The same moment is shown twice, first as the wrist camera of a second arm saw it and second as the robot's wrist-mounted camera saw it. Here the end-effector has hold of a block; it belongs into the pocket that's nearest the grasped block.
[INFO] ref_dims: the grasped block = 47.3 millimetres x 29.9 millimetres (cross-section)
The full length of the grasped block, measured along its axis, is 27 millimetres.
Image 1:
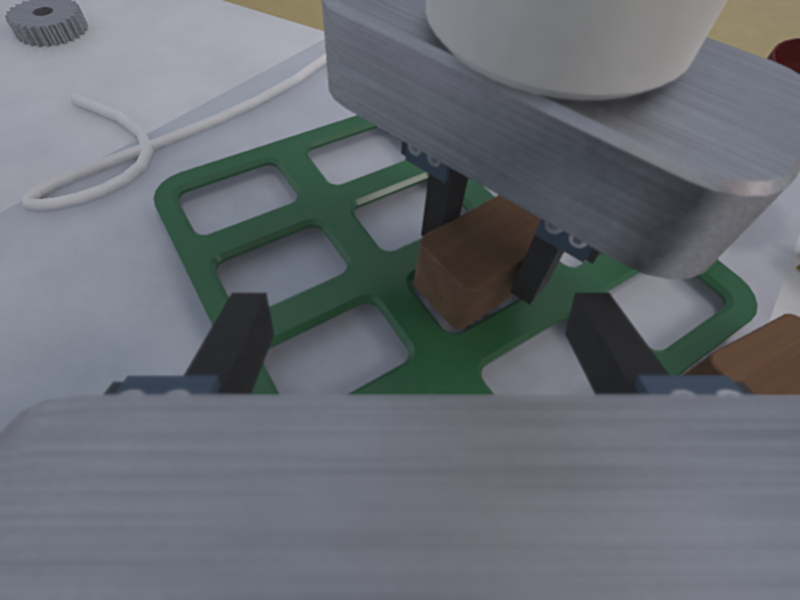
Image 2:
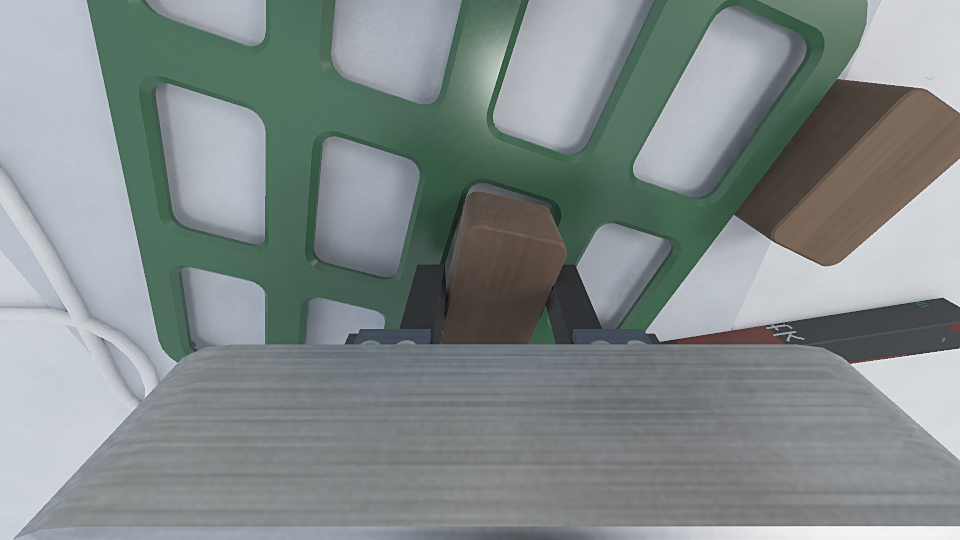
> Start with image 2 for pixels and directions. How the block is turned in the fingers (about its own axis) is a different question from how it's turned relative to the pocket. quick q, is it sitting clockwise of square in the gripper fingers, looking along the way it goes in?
yes
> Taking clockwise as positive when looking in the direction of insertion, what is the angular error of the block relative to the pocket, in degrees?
-5°
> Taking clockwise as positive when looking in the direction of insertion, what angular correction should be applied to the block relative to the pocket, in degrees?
5°
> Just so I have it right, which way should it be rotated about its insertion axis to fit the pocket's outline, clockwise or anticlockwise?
Clockwise
